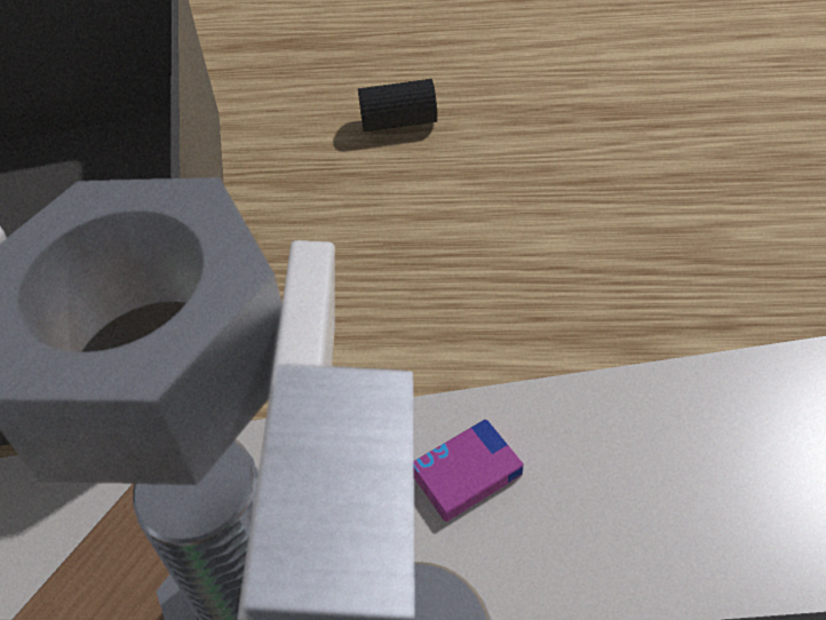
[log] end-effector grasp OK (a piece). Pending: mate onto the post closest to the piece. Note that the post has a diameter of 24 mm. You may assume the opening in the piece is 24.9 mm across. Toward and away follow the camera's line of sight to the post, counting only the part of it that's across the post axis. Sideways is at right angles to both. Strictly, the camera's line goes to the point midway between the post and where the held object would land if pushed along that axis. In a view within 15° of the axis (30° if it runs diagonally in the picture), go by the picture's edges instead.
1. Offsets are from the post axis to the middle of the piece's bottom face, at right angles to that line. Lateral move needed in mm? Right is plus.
-2.3 mm
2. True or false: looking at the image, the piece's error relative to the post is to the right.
True
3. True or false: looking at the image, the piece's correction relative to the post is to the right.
False
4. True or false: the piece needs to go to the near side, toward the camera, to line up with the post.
False
